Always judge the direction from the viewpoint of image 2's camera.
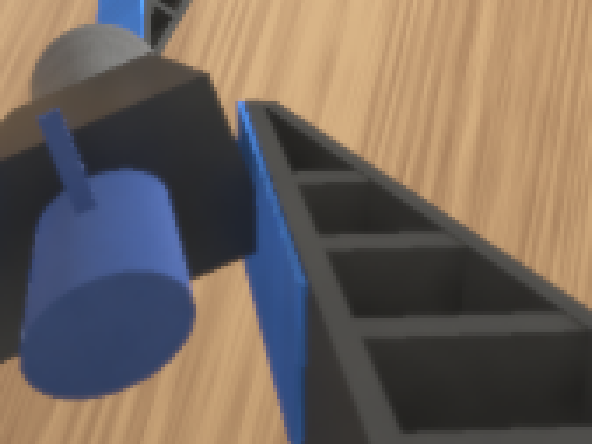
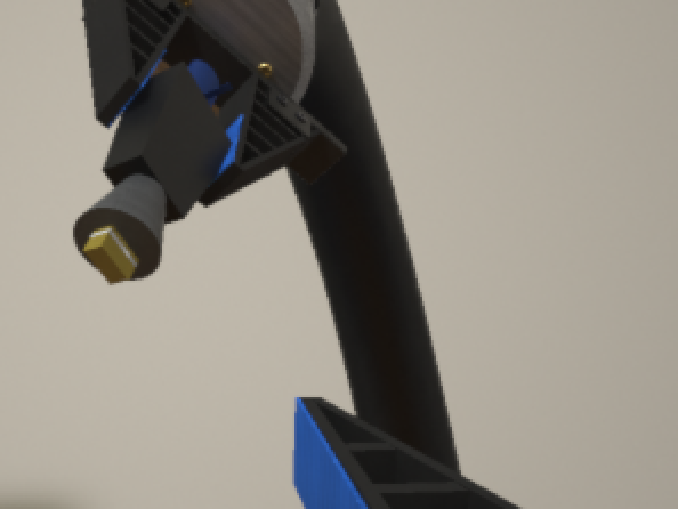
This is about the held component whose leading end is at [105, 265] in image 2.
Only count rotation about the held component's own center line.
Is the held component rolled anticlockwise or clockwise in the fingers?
clockwise
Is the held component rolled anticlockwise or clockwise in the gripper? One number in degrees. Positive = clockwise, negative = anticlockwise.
21
